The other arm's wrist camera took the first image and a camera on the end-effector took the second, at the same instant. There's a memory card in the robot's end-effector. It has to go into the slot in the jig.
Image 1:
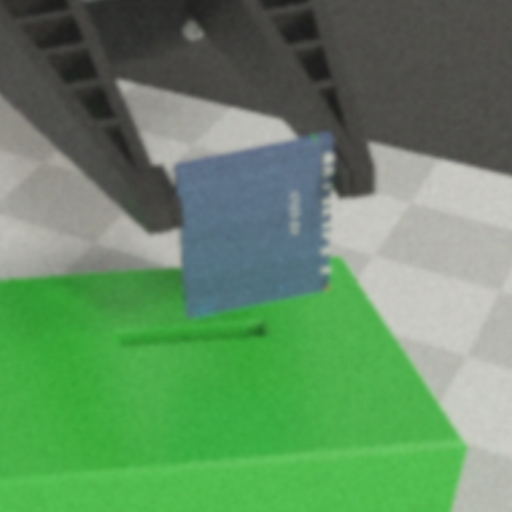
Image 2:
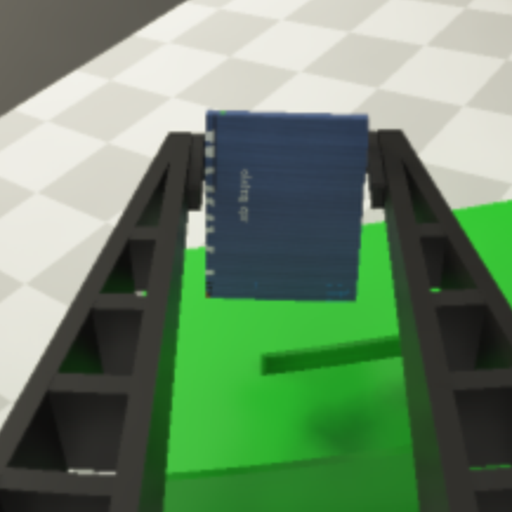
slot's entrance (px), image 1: (191, 332)
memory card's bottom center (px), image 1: (256, 301)
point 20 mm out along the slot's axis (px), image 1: (203, 233)
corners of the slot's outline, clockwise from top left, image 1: (115, 331), (261, 320), (268, 334), (120, 345)
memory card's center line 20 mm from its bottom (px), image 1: (254, 210)
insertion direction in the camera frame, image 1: [-0.01, 0.83, 0.56]
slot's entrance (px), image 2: (344, 353)
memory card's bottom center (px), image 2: (280, 298)
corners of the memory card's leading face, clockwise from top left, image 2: (205, 291), (355, 296), (356, 302), (204, 298)
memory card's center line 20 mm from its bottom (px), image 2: (284, 187)
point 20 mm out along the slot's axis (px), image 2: (329, 260)
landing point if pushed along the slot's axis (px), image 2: (289, 338)
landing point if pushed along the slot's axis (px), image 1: (250, 346)
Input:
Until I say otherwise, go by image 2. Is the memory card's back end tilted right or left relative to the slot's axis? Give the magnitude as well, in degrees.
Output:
11 degrees right
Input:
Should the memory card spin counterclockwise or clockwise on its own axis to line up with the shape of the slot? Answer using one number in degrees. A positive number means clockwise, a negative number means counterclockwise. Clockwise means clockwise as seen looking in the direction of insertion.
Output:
-2
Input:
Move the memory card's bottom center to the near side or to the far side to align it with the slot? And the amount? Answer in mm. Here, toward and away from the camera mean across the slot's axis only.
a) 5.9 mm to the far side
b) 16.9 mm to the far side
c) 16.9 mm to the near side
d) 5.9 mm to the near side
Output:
d
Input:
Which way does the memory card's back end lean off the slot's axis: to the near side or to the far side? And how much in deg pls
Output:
8 degrees to the far side
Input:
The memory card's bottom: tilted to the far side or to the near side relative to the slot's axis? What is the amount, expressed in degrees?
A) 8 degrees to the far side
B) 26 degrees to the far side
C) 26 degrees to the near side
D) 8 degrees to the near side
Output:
D
